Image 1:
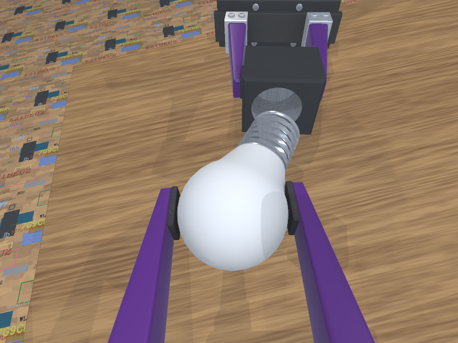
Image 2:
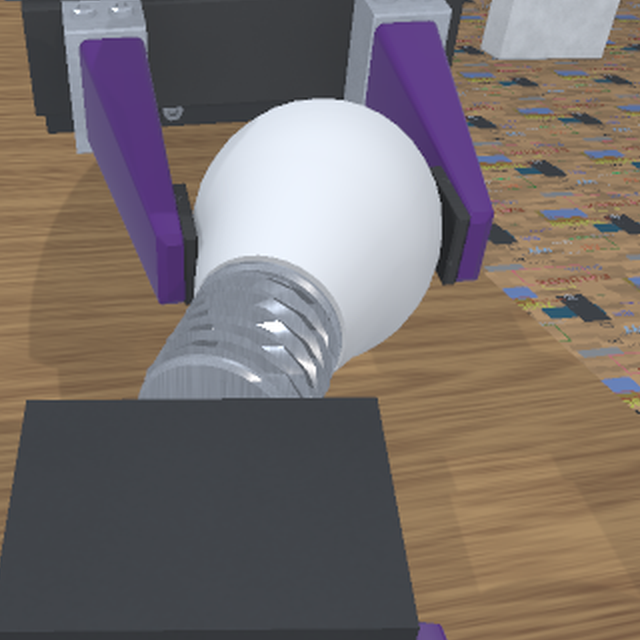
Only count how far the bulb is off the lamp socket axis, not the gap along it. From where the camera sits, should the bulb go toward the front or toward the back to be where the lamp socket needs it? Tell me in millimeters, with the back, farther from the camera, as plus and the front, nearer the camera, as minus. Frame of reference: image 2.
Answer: -1.9 mm
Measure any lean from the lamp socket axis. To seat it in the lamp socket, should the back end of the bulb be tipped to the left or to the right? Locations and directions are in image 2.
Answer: left
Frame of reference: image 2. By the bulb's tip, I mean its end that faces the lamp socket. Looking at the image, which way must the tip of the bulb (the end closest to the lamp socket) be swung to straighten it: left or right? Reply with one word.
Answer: right
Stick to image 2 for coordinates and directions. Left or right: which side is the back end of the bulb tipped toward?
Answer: Right
